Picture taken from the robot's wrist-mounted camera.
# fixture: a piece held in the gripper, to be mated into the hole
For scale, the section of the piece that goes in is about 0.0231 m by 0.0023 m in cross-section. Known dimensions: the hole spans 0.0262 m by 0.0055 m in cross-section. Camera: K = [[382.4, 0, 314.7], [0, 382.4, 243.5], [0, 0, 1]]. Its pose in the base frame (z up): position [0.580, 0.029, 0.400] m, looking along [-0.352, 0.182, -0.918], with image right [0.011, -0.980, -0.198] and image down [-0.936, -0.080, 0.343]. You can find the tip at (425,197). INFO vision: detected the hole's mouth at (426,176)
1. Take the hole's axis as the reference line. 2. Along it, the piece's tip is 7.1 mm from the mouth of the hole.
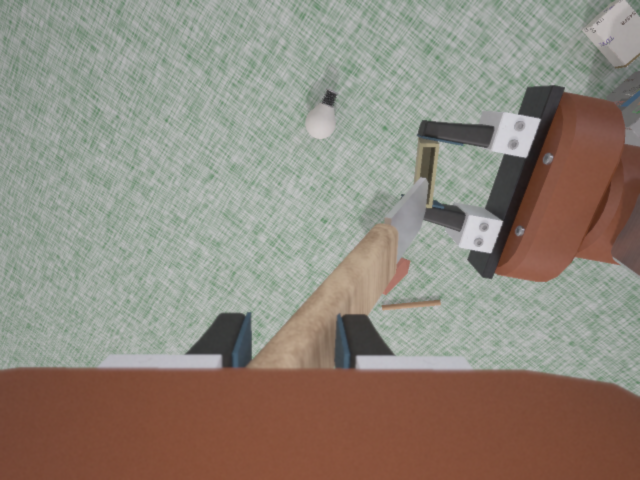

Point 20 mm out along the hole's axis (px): (428,185)

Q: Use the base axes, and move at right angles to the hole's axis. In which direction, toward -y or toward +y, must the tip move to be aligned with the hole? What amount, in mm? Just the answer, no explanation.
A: 0.4 mm +y
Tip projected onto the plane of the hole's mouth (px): (424,193)

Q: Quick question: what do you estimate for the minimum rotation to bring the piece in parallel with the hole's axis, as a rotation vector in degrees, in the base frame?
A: [16, 8, 0]

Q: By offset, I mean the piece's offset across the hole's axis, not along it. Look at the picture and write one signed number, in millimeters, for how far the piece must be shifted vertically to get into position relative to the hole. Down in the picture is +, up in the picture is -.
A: -8.0 mm

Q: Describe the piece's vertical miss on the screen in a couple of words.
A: Too far down

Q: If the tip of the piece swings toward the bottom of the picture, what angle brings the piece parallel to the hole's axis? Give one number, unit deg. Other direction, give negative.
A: 8

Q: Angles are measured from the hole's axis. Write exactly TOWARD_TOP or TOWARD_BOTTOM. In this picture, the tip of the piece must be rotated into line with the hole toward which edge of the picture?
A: TOWARD_BOTTOM

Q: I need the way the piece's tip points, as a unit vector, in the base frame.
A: [0.15, -0.30, -0.94]

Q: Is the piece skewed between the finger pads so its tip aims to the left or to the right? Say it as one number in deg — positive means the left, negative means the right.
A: -30
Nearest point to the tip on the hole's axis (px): (426,179)

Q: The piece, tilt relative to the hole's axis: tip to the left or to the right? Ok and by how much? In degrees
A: 16° right

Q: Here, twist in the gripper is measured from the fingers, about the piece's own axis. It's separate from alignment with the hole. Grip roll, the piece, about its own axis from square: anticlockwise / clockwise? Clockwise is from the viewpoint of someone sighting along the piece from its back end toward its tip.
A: Anticlockwise
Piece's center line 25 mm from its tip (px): (408,218)
